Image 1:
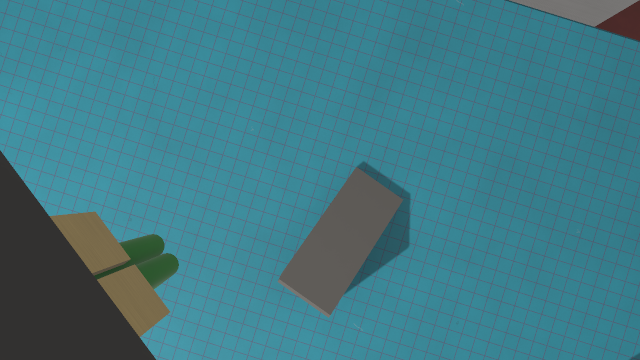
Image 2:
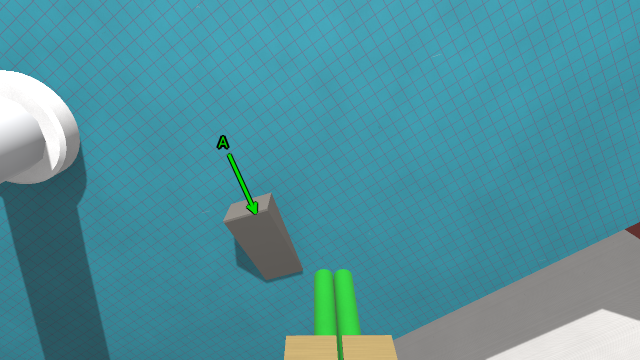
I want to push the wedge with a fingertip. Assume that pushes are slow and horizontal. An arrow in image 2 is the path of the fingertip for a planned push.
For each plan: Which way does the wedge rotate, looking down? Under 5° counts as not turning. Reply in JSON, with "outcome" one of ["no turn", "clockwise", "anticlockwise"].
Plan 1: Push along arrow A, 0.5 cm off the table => {"outcome": "no turn"}
